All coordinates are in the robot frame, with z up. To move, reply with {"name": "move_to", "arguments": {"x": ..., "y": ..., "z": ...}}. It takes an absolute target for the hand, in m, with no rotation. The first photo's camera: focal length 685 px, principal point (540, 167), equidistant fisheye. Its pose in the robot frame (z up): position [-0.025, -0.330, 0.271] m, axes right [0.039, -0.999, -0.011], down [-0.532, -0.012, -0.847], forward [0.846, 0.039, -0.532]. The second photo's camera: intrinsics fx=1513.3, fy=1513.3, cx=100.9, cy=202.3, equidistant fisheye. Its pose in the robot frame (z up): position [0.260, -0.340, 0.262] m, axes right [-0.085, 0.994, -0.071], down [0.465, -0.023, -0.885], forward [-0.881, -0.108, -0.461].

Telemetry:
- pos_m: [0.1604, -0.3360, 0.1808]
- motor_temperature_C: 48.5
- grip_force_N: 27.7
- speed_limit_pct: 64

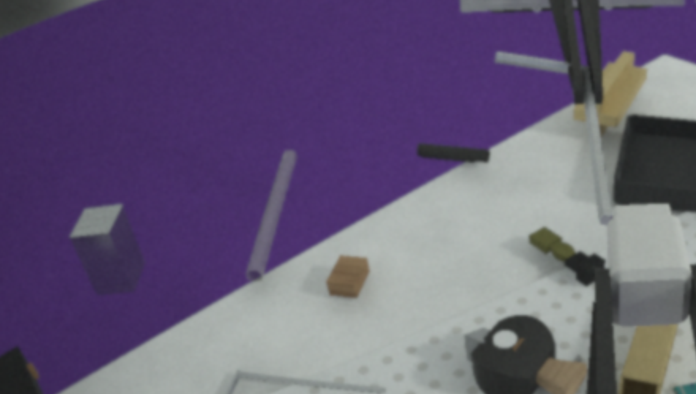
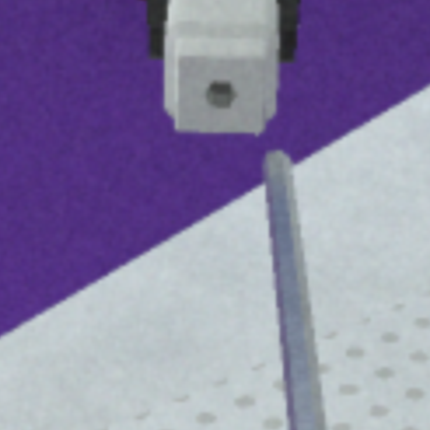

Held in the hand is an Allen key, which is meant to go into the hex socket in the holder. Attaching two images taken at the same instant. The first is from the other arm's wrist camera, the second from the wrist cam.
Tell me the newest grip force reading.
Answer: 27.7 N

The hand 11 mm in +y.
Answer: {"name": "move_to", "arguments": {"x": 0.1604, "y": -0.3250, "z": 0.1808}}

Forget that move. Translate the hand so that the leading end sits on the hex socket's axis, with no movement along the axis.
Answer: {"name": "move_to", "arguments": {"x": 0.1605, "y": -0.3427, "z": 0.1858}}
